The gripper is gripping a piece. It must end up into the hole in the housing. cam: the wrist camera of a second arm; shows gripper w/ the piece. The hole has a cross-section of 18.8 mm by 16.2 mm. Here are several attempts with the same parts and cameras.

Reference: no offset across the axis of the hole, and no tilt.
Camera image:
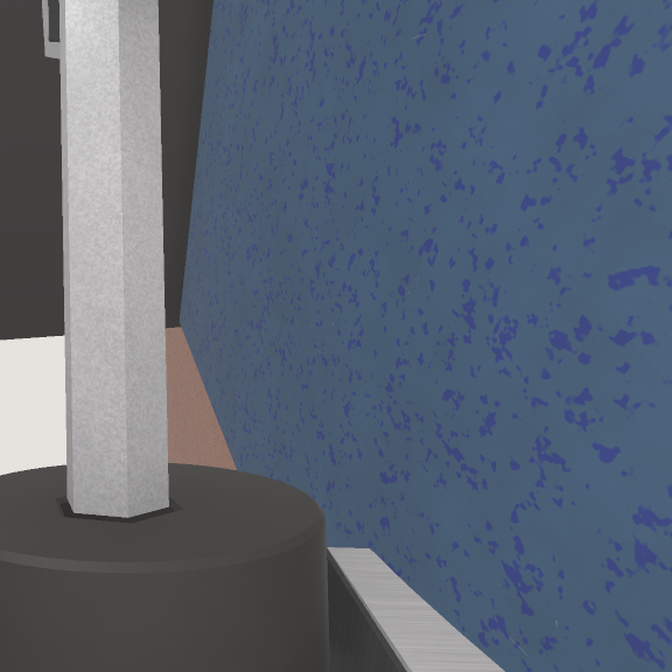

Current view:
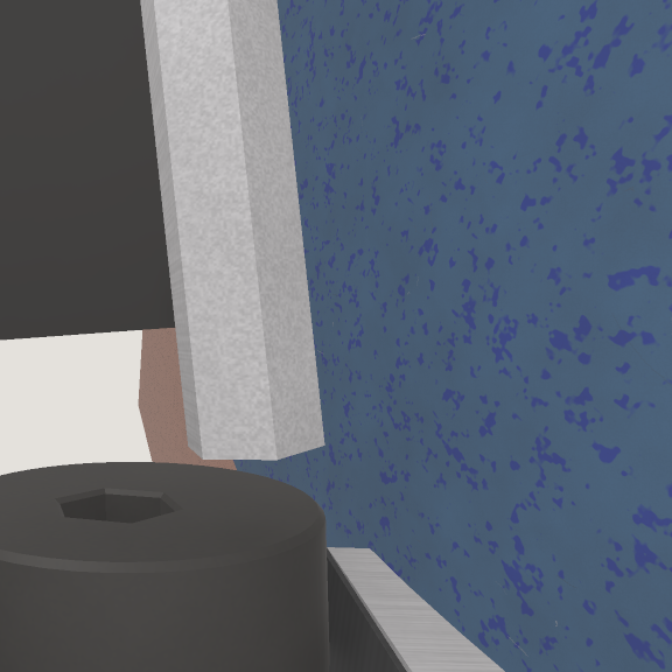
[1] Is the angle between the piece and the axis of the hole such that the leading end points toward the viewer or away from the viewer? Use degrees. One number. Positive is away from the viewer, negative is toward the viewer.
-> 2
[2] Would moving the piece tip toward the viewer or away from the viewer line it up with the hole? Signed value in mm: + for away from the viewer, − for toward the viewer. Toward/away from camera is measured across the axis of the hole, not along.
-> 15.9
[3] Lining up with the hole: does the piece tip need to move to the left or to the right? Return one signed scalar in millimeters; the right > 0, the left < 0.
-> -18.2
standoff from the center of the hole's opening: 11.3 mm

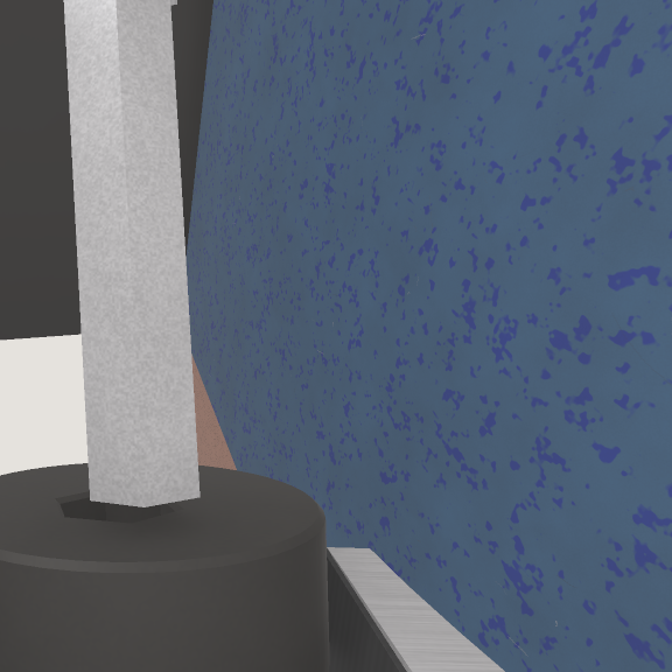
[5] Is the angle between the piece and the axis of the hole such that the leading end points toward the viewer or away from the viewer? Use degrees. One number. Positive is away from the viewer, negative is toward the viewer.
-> 0
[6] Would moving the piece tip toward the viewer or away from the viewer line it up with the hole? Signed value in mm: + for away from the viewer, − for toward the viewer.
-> 9.3
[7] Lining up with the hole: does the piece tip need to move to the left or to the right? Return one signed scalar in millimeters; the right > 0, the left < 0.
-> -4.1
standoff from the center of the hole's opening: 4.0 mm

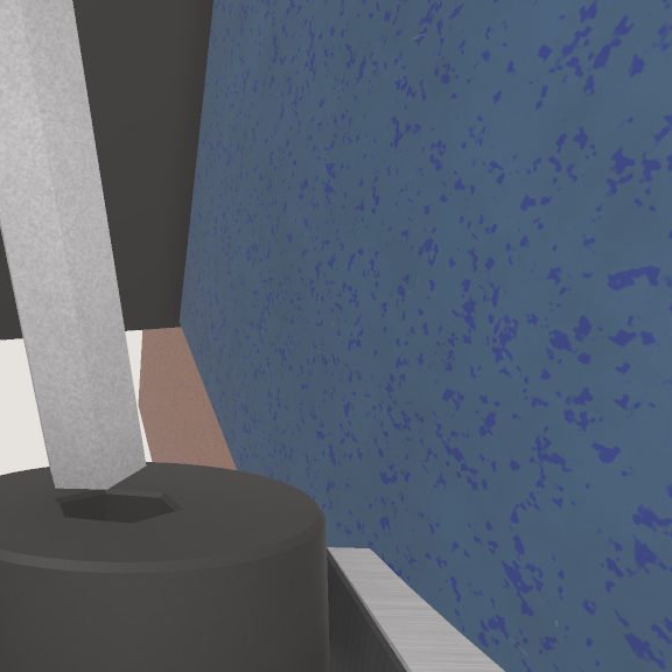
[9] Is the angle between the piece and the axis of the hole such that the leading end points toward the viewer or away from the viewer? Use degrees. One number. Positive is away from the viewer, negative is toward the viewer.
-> 16
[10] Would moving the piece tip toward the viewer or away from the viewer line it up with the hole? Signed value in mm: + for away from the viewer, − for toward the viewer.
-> -2.4
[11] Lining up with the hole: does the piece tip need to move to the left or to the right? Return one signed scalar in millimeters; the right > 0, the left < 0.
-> 3.0
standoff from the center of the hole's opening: 5.3 mm

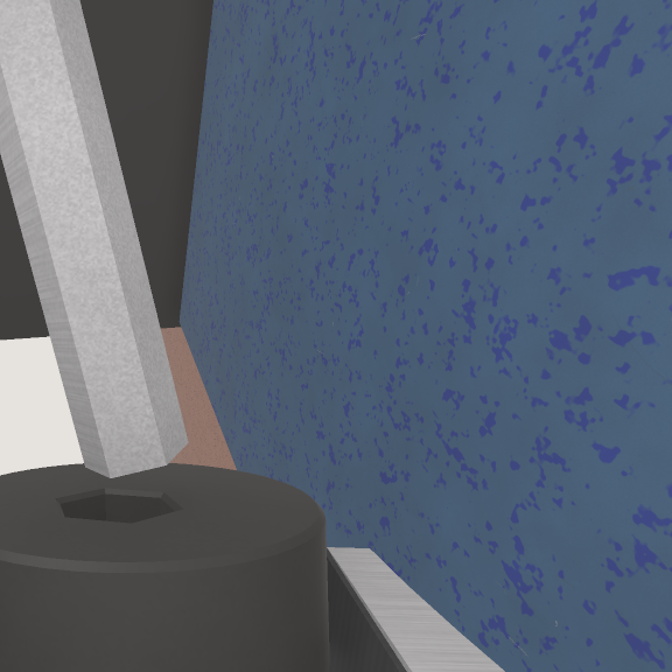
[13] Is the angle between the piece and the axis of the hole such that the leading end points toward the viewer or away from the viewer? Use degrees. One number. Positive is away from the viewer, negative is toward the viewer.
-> 9
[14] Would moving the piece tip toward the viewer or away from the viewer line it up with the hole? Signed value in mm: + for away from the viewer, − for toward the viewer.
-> -0.7
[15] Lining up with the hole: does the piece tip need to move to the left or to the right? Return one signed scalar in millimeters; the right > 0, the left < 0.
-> -3.2
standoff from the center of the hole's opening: 7.1 mm

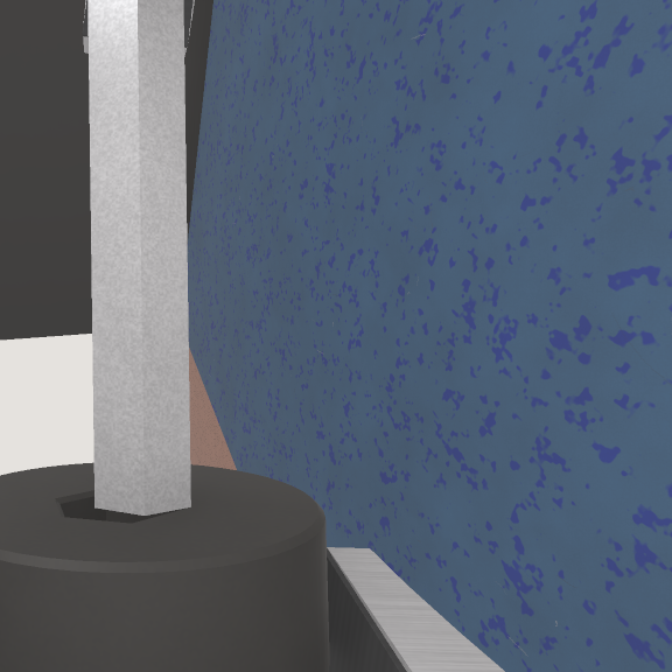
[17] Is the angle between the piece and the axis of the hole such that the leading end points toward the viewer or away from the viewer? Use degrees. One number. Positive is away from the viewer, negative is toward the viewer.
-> 1
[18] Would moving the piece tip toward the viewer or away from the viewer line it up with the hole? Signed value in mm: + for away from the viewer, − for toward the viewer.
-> -1.0
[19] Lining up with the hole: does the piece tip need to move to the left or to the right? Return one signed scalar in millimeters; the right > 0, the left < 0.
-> -3.7
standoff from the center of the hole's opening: 0.3 mm

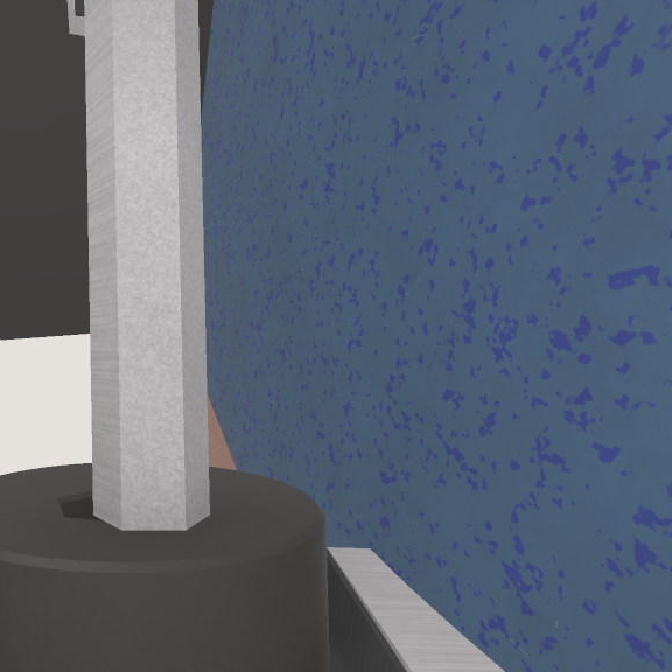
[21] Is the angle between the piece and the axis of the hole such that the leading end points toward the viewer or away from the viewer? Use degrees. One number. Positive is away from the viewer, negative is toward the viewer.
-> 0
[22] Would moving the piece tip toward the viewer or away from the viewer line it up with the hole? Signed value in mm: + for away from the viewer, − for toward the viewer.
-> 6.5
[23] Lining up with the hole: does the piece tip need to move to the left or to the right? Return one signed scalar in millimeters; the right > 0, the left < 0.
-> -5.0
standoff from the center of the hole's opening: 0.2 mm

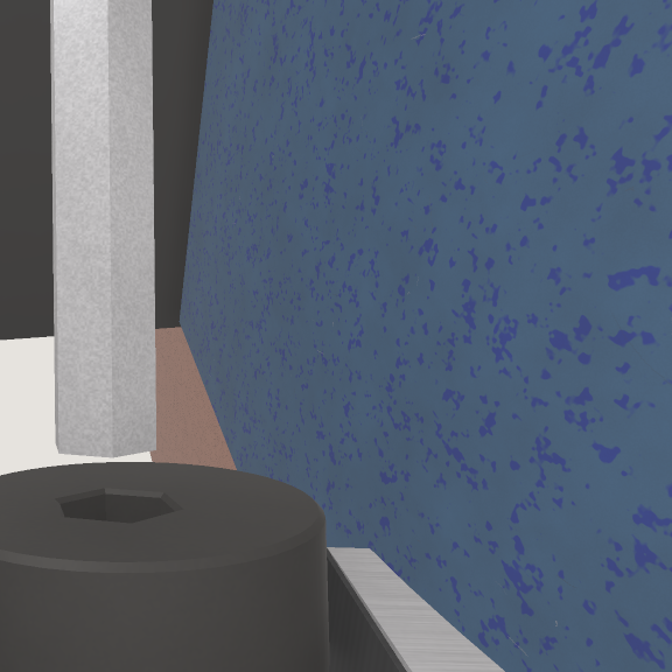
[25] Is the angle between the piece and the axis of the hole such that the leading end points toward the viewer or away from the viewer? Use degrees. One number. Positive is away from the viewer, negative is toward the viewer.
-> 2
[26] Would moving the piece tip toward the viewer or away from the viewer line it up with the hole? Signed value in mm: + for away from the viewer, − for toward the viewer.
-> 1.6
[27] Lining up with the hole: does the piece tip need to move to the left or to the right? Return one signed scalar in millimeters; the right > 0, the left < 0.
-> 1.7
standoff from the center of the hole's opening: 8.9 mm
